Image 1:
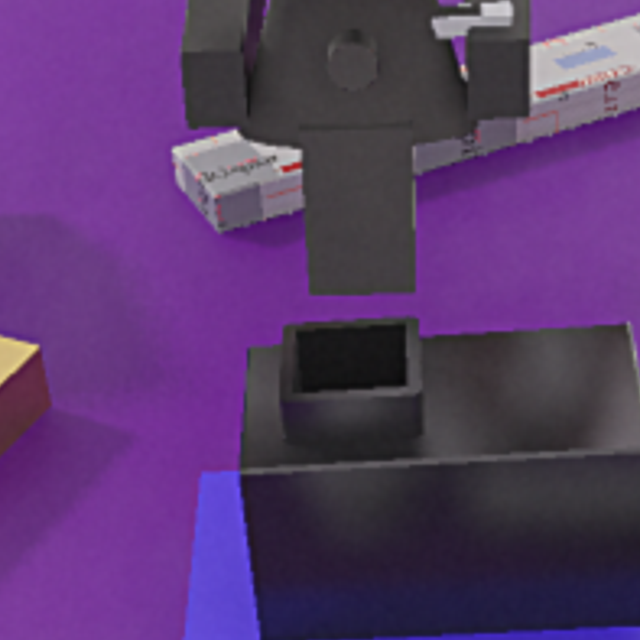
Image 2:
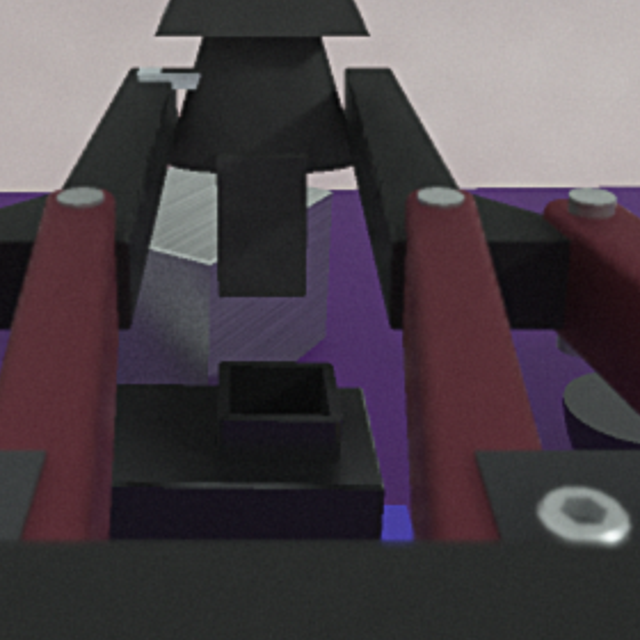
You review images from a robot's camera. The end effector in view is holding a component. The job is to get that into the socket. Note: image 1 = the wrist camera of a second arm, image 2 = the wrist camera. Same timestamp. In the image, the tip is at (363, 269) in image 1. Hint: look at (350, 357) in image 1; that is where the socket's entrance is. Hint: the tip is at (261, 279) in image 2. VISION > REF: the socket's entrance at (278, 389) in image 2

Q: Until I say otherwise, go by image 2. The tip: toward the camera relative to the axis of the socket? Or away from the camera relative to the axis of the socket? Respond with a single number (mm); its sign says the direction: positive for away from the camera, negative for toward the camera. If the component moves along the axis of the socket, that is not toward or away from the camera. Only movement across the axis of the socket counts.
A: 4.5

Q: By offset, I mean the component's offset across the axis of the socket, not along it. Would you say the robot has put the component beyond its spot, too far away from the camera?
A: Yes

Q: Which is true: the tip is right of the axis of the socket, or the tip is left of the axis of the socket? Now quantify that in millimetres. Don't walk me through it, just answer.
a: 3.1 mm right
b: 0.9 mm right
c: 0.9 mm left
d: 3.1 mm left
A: d

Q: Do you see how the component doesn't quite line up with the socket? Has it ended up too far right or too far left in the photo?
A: It's ended up too far left.

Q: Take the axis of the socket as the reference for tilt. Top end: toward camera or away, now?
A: toward

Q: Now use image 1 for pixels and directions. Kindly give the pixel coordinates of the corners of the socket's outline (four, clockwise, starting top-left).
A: (295, 330), (405, 323), (407, 387), (292, 393)

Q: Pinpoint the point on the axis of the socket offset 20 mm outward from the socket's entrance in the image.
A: (339, 227)

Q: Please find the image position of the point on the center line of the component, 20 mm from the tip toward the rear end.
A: (357, 123)

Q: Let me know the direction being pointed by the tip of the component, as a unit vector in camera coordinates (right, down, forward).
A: [0.06, 0.78, 0.62]

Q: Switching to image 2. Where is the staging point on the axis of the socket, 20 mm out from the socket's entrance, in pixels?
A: (282, 270)

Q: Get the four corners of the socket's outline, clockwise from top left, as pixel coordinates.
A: (229, 365), (322, 367), (330, 415), (229, 414)

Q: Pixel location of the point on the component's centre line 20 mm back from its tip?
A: (261, 158)

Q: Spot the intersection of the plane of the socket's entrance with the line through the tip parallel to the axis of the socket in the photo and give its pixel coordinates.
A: (258, 374)

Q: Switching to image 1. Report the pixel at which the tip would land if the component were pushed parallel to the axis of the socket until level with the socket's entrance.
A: (372, 376)
